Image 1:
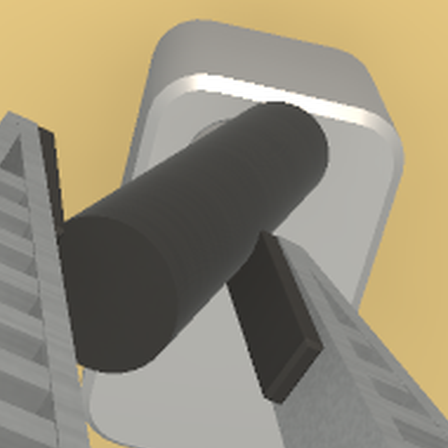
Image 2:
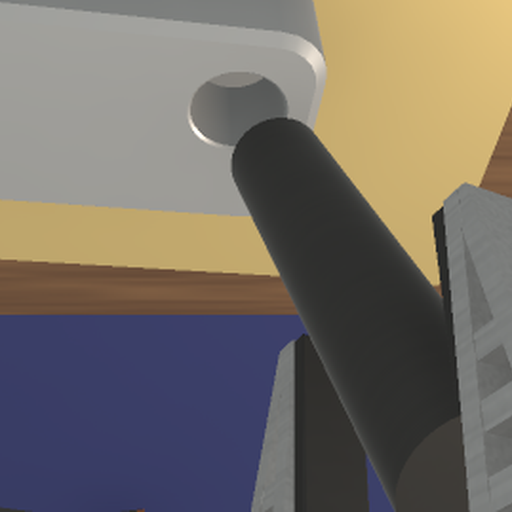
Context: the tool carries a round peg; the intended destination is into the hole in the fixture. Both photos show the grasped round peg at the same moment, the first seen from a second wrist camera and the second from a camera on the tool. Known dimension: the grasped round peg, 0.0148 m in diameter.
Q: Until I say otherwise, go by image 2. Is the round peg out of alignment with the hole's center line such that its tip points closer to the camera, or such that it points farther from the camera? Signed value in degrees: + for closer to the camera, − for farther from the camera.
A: -18
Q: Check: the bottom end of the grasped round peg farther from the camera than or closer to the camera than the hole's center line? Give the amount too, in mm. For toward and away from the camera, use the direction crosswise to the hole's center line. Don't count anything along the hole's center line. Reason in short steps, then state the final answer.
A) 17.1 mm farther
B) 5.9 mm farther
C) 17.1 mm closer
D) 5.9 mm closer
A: Image 2: tip at (277, 161), hole at (237, 112)
Image 1: tip at (277, 150), hole at (235, 167)
Let g be the gap along the axis, d the offset away from image 2's camera, and s the offset to the right in image 2
s ≈ 5.5 mm
In image 2 it looks 8.2 mm out along the axis: 0.63 g + 0.78 d - 0.02 s = 8.2
In image 1 it looks 6.4 mm across the axis (right is positive): 0.99 d + 0.11 s = 6.4
Solving: g = 5.9 mm, d = 5.9 mm
Answer: B
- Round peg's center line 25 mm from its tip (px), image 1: (233, 186)
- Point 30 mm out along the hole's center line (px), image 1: (245, 261)
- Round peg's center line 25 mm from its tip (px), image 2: (322, 234)
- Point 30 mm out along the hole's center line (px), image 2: (246, 253)
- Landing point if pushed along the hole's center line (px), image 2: (274, 136)
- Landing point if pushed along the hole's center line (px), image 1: (274, 134)
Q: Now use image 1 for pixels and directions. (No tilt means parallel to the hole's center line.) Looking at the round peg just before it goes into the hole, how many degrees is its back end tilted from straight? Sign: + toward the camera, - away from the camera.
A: +14°
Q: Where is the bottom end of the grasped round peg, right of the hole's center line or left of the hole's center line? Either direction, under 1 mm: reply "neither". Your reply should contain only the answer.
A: Right
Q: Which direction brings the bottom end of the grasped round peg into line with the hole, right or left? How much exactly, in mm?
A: 6.6 mm left
